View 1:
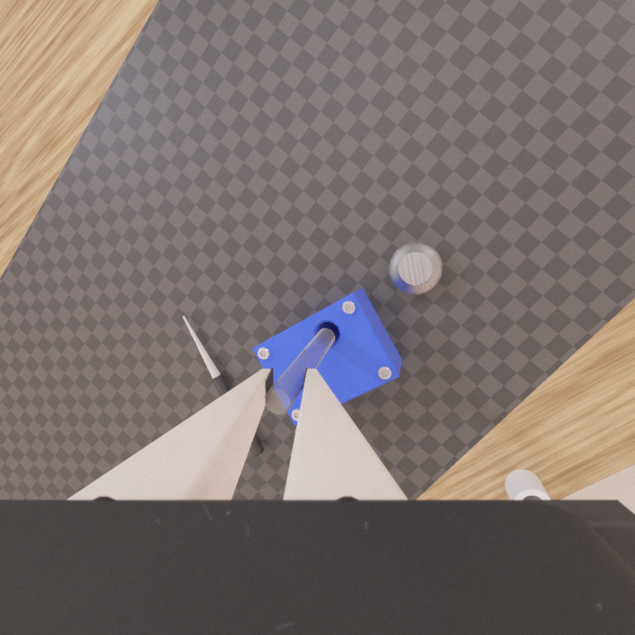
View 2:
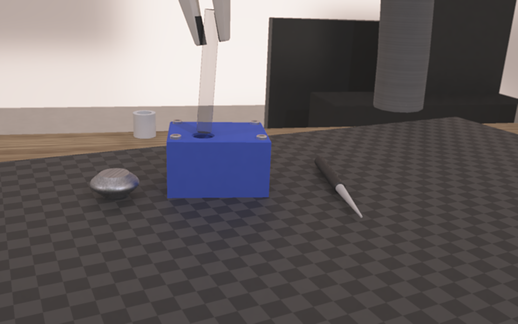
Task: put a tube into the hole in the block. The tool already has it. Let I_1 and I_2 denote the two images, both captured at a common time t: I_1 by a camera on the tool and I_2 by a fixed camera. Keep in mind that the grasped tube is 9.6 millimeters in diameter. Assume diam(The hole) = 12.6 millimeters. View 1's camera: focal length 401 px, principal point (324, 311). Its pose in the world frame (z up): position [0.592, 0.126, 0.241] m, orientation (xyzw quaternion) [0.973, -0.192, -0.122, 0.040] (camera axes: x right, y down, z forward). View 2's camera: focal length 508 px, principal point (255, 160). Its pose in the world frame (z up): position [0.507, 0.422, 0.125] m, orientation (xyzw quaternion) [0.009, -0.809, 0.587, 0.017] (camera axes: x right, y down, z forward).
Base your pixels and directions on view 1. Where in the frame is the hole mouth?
(327, 333)

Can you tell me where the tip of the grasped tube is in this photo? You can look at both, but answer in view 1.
(326, 336)

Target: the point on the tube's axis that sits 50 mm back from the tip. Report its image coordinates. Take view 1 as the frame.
(298, 373)

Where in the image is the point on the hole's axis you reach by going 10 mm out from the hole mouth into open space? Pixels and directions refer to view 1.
(323, 337)

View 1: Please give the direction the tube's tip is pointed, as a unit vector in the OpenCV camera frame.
[0.23, -0.24, 0.94]

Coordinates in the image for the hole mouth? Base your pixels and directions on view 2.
(203, 135)

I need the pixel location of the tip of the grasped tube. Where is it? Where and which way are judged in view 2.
(203, 132)

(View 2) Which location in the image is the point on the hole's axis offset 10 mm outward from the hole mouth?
(203, 120)

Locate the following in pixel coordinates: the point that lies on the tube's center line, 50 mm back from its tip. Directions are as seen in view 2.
(209, 52)

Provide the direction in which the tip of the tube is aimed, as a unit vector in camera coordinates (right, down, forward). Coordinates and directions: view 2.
[-0.09, 0.97, 0.21]

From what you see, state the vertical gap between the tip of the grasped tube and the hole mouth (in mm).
1.8 mm

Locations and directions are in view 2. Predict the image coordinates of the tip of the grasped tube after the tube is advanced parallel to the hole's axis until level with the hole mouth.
(203, 135)

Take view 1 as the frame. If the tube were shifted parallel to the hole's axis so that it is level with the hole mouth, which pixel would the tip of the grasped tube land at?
(327, 335)

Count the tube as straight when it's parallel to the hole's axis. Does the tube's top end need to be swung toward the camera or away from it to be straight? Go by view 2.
The top end needs to be swung toward the camera.

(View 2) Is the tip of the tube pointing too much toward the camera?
Yes

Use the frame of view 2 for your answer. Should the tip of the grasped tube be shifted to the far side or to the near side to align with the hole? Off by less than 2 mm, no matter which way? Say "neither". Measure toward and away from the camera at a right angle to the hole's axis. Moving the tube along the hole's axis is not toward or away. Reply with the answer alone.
neither

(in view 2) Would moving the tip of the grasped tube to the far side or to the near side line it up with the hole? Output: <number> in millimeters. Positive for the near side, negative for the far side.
0.9

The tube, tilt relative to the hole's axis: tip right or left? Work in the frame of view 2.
left

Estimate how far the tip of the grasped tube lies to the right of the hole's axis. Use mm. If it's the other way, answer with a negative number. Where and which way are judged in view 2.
0.5

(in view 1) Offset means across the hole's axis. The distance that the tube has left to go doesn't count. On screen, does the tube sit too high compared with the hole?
No

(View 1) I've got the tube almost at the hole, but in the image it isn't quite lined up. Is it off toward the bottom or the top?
bottom
